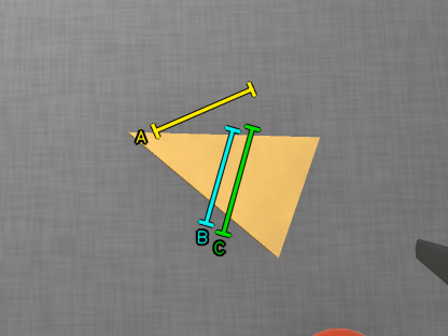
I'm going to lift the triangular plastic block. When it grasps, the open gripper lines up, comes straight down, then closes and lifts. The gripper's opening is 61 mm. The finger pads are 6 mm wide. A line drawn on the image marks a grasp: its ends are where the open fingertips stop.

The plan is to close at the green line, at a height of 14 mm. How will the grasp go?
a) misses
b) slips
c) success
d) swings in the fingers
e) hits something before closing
c
